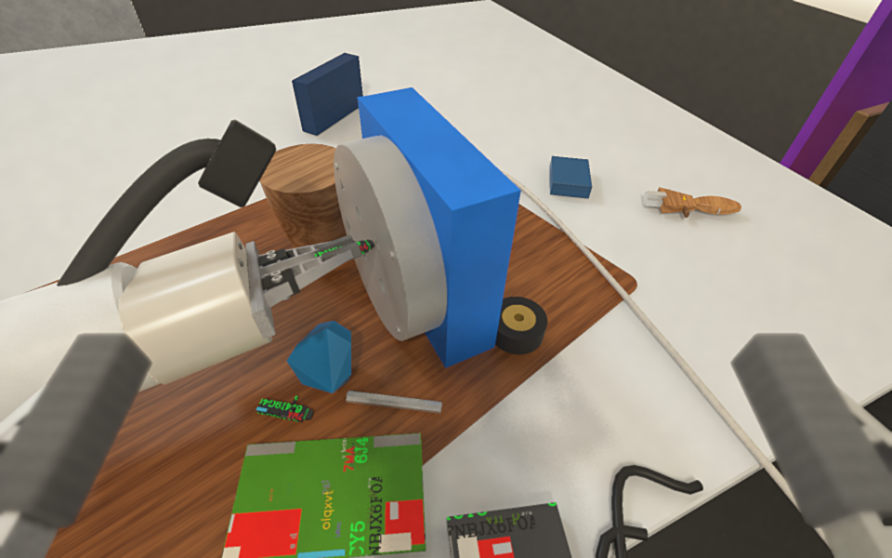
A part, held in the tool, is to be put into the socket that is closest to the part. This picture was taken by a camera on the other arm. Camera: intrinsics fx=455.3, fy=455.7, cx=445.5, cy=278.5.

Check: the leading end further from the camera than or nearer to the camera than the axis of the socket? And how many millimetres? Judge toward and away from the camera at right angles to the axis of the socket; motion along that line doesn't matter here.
Can't tell exactly from this view: somewhere between 0.0 mm and 13.0 mm further. A closer look or another angle would help.
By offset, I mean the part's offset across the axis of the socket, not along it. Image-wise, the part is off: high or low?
High
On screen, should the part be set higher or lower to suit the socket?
lower
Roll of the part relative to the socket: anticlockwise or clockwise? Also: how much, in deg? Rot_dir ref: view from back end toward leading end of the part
Can't tell exactly from this view: somewhere between 23 deg clockwise and 17 deg anticlockwise. I'd look again from closer, or from another side.
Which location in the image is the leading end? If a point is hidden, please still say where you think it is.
[373, 243]
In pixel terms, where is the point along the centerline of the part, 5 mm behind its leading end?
[365, 245]
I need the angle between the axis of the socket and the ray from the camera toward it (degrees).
77 deg
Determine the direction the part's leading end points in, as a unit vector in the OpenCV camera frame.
[0.89, -0.31, 0.33]
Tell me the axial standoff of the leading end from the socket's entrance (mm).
1.4 mm
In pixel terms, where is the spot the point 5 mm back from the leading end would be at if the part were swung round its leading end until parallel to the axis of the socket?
[365, 245]
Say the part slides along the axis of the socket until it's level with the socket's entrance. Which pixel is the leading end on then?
[375, 243]
